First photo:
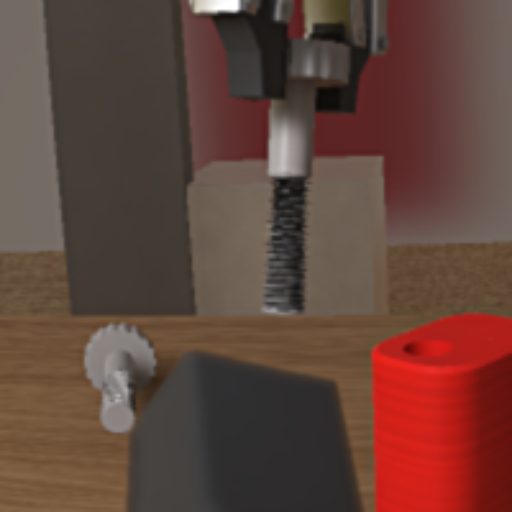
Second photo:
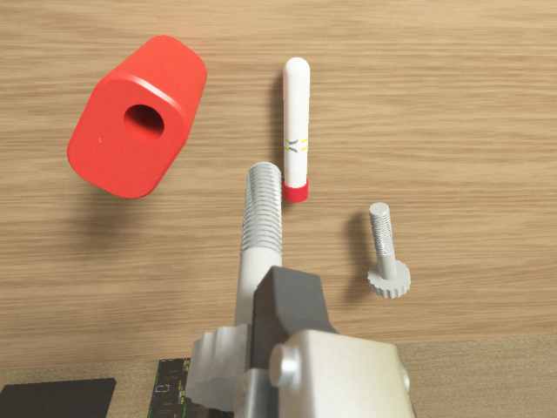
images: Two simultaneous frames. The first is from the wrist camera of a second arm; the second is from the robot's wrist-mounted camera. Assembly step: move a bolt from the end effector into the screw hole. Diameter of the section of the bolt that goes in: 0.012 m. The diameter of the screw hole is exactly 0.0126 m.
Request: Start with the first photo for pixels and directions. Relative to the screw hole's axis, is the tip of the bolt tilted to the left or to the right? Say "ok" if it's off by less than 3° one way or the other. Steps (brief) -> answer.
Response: Tip at (283, 312)
50 mm back along its center line: (292, 121)
If it were straight, that would be at (272, 122)
The difference has a component of 18.1 px to the right
At about 3.87 px/mm, that's 18.1 / 3.87 = 4.7 mm
Its back end leans asin(4.7 / 50) = 5° that way, so its tip points to the left
Answer: Left
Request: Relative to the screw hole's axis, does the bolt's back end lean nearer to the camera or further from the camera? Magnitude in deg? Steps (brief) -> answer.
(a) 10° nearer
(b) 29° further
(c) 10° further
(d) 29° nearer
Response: If it were straight, the bolt would be seen about 74° from end-on
It's seen about 84° from end-on
Its back end leans 84 - 74 = 10° further from the camera, so its tip points nearer to the camera
Answer: c
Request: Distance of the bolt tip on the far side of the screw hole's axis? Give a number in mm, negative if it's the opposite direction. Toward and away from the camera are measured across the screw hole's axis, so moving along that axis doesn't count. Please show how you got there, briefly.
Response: The first photo: tip at (283, 312), screw hole at (428, 348)
The second photo: tip at (264, 174), screw hole at (144, 123)
Let g be the gap along the axis, d the offset away from the first photo's camera, and s the offset to the right in the first photo
s ≈ -36.1 mm
In the first photo it looks 10.3 mm out along the axis: 0.95 g + 0.31 d + 0.02 s = 10.3
In the second photo it looks 40.8 mm across the axis (right is positive): 0.71 d - 0.7 s = 40.8
Solving: g = 4.5 mm, d = 21.9 mm
Answer: 21.9
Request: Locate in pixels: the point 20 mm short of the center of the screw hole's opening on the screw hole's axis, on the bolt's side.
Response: (426, 268)
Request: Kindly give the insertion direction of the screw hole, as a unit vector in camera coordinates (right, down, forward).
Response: [0.07, 0.99, 0.15]
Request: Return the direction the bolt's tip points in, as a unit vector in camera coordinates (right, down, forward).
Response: [-0.04, 1.00, -0.01]
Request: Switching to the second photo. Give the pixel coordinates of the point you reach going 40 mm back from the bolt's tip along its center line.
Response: (260, 272)
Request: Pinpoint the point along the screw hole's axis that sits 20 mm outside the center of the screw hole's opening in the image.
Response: (126, 151)
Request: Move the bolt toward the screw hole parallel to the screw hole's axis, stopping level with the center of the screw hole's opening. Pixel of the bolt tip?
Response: (263, 167)
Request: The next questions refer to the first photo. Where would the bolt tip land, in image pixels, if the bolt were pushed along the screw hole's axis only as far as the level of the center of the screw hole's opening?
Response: (284, 328)
